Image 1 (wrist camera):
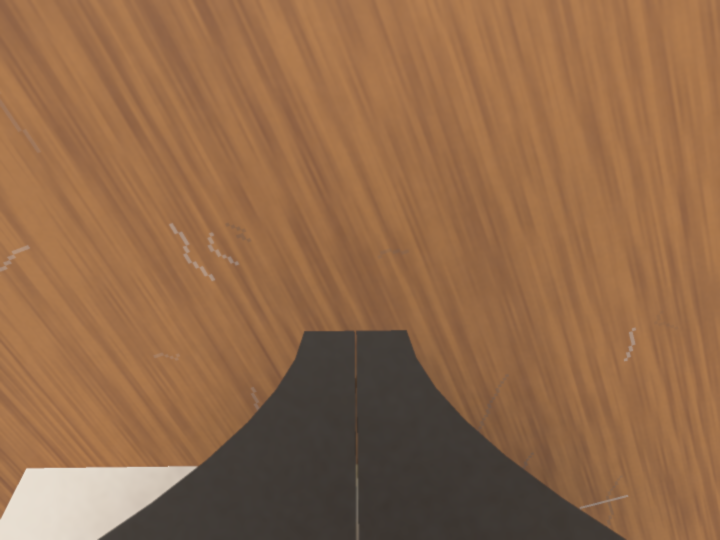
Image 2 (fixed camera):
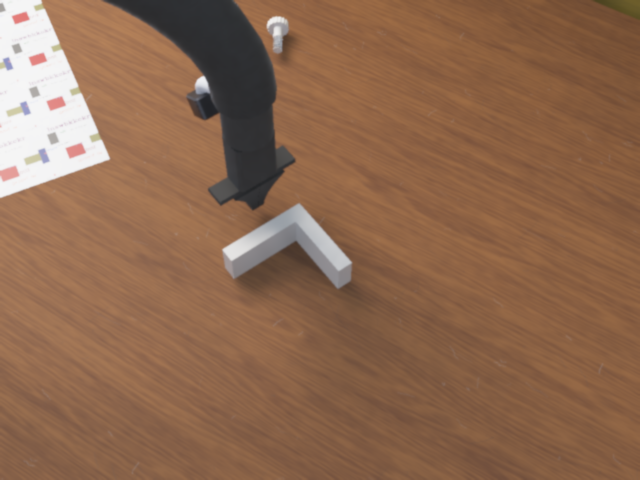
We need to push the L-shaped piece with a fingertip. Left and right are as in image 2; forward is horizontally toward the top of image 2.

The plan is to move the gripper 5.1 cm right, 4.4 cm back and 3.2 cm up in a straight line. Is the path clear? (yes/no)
no
